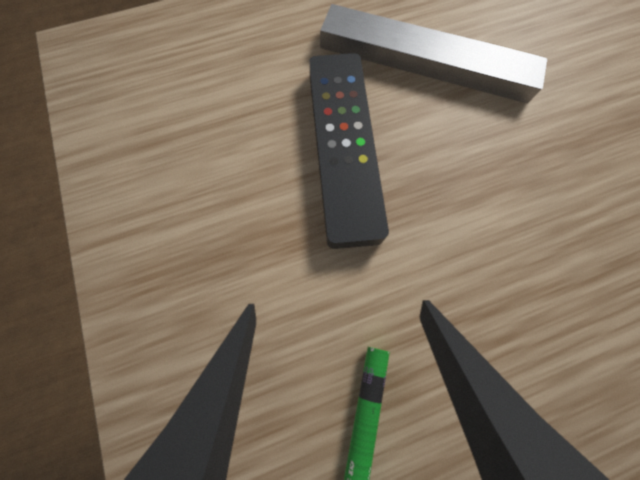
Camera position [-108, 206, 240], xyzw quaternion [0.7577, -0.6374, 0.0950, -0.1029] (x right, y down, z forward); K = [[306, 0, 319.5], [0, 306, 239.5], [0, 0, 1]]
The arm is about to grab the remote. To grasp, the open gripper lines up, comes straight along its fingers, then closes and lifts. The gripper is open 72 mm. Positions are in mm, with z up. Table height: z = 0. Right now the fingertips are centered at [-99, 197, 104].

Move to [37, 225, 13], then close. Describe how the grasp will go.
A finger hits the remote on the way in.

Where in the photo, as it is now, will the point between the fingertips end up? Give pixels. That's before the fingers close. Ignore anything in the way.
[323, 148]

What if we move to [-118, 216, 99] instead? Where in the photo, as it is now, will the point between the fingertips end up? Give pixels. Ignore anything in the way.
[288, 346]

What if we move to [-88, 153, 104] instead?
[440, 302]

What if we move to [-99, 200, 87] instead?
[331, 311]
